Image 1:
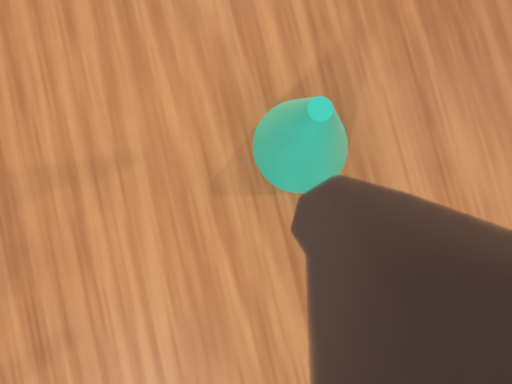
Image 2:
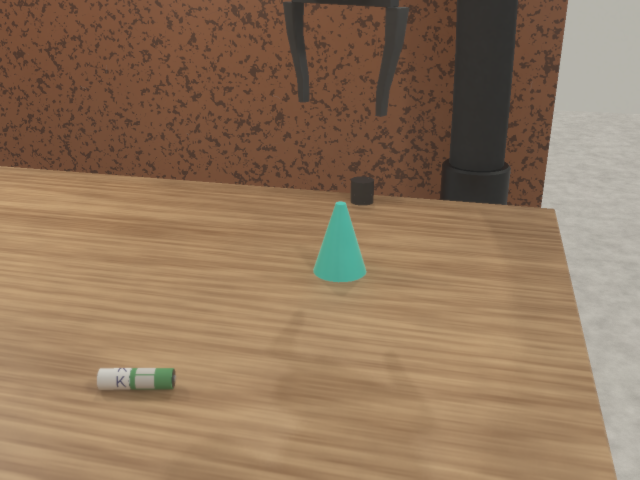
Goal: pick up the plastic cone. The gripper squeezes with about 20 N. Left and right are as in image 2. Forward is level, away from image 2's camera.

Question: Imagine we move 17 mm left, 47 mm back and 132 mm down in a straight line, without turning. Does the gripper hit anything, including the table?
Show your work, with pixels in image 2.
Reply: Path of the gripper's tip: [340, 108] to [319, 271]
Height above the table: 153 mm to 22 mm
Nothing is in the way.
Answer: No
